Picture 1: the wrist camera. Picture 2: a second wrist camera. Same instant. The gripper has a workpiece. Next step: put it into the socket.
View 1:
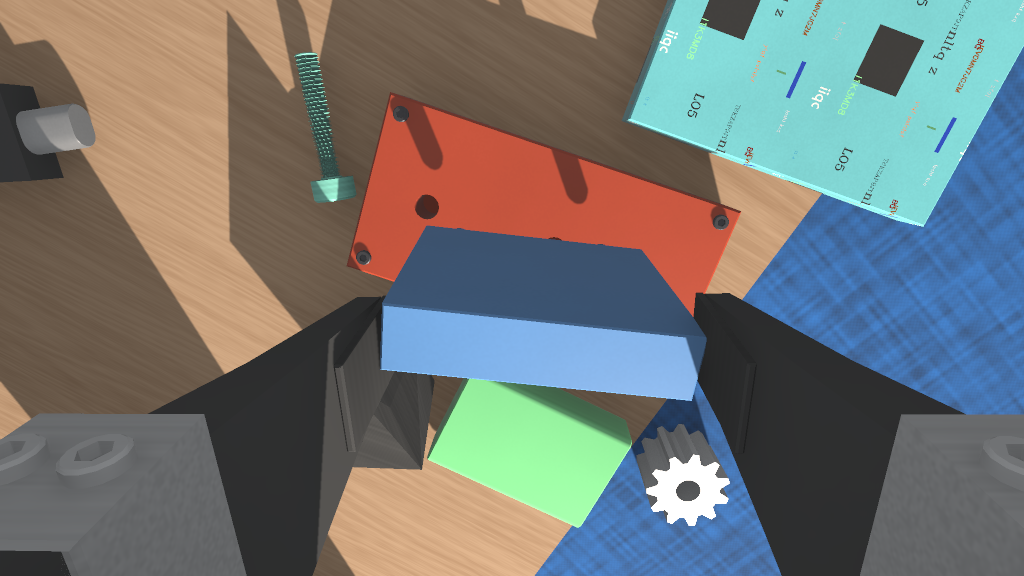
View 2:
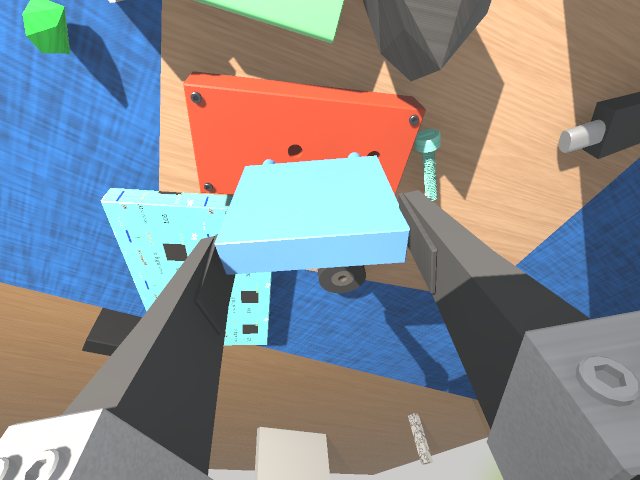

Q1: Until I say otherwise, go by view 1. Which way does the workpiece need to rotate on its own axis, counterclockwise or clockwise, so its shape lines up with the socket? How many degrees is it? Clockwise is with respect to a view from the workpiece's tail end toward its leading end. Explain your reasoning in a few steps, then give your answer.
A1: Across its leading end, its midline runs from [449, 237] to [609, 255]
Matched to the socket, that would run from [452, 221] to [605, 269]
So it's rolled about 11° counterclockwise
Final answer: Clockwise, 11°
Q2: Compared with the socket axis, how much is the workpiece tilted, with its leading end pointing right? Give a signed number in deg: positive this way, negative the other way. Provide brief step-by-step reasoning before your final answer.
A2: Leading end at [530, 246]
50 mm back along its center line: [536, 304]
If it were straight, that would be at [526, 286]
The difference has a component of 10.0 px right
At about 4.13 px/mm, that's 10.0 / 4.13 = 2.4 mm
Its tail end leans asin(2.4 / 50) = 3° that way, so its leading end points left
Final answer: -3
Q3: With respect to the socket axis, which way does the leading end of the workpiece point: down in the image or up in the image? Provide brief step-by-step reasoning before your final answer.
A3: Leading end at [530, 246]
50 mm back along its center line: [536, 304]
If it were straight, that would be at [526, 286]
The difference has a component of 18.3 px down in the image
At about 3.97 px/mm, that's 18.3 / 3.97 = 4.6 mm
Its tail end leans asin(4.6 / 50) = 5° that way, so its leading end points up in the image
Final answer: Up
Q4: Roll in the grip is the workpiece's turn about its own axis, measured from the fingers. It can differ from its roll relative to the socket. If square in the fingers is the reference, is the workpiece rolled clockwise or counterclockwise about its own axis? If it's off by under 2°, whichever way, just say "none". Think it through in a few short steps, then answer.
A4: Across its leading end, its midline runs from [449, 237] to [609, 255]
Square in the fingers, that would run from [449, 248] to [611, 244]
So it's rolled about 8° clockwise
Final answer: Clockwise
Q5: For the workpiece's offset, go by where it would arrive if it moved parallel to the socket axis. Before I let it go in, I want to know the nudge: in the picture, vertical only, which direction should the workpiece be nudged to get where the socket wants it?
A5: Up
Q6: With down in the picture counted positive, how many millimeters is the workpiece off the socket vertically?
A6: 4.2 mm
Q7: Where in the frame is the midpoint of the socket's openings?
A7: [490, 228]
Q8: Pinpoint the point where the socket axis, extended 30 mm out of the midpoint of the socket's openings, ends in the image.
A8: [482, 244]
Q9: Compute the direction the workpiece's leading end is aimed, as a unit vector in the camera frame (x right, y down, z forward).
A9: [0.00, -0.35, 0.94]
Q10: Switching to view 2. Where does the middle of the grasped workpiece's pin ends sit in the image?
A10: [311, 161]
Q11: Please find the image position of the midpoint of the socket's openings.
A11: [335, 154]
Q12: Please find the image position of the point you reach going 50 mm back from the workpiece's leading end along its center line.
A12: [312, 211]
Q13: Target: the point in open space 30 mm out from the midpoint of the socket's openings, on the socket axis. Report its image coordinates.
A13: [342, 182]
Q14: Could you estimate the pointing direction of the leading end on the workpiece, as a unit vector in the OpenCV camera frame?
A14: [-0.02, -0.61, 0.79]
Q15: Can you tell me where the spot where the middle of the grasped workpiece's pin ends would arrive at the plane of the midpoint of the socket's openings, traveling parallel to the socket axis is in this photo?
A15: [310, 153]
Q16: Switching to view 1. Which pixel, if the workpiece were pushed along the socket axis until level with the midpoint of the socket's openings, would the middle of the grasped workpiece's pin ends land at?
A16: [530, 240]
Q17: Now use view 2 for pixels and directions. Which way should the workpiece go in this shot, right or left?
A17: It should go right.
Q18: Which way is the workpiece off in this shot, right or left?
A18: It's off to the left.
